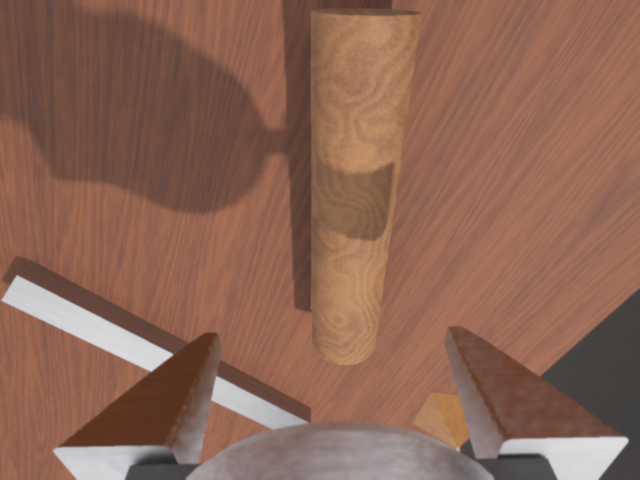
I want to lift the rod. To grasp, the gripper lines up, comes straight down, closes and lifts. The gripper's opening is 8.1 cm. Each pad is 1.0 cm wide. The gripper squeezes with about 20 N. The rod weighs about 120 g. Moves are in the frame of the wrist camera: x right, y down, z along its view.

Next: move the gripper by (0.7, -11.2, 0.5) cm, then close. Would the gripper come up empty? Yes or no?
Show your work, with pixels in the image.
Open fingertips: (243, 39) and (461, 29)
Their height above the table: 1.4 cm
Way in: clear.
The fingers overlap it by 2.4 cm from their tips.
Width at the pads: 3.8 cm
Once gripped, the pads press on it head-on.
Weight: about 120 g
Center of mass: (351, 218), 7.7 cm horizontally from the middle of where it's gripped
The pads can hold that.
Answer: No
